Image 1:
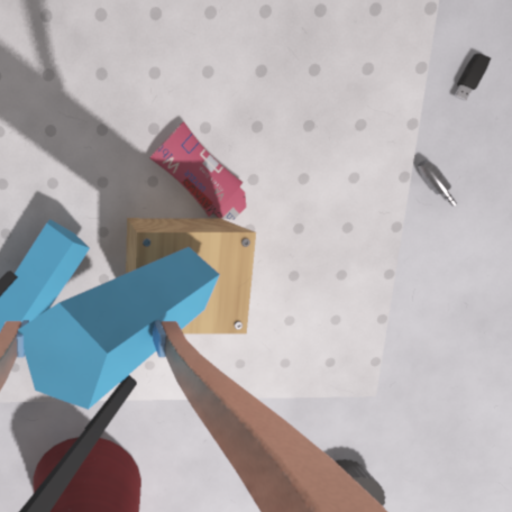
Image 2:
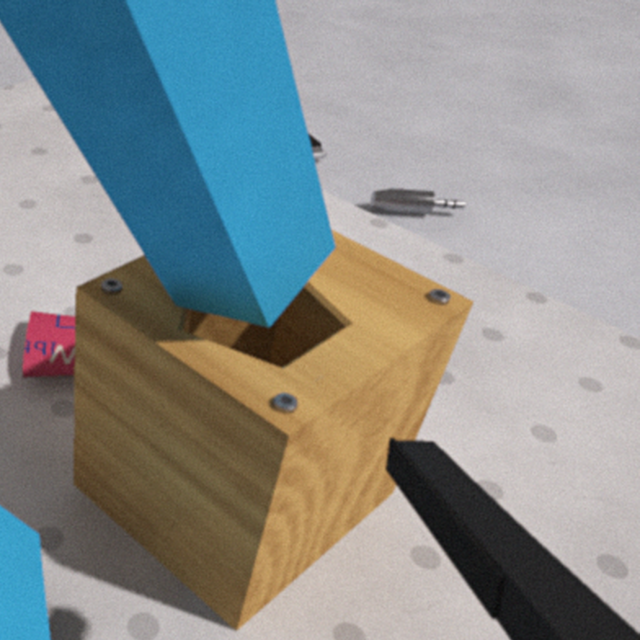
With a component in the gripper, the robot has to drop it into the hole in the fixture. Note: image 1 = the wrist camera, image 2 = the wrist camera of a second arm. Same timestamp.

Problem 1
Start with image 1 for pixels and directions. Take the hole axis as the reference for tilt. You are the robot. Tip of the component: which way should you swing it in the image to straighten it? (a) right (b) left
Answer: b
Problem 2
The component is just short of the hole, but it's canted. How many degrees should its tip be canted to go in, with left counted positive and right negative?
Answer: +33°
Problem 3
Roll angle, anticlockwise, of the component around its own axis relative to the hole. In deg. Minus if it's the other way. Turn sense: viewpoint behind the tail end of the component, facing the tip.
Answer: 0
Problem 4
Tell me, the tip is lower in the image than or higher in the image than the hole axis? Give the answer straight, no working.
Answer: higher
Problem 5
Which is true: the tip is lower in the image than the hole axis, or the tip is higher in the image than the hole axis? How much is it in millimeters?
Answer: 6 mm higher
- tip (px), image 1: [186, 280]
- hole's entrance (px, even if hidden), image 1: [180, 286]
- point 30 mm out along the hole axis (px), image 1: [193, 303]
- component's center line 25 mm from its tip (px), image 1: [168, 291]
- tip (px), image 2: [247, 256]
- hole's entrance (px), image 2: [259, 308]
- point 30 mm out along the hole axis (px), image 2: [286, 177]
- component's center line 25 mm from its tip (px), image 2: [215, 181]
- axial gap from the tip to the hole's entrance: 9 mm
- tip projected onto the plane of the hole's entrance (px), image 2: [240, 293]
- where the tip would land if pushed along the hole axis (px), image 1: [183, 275]
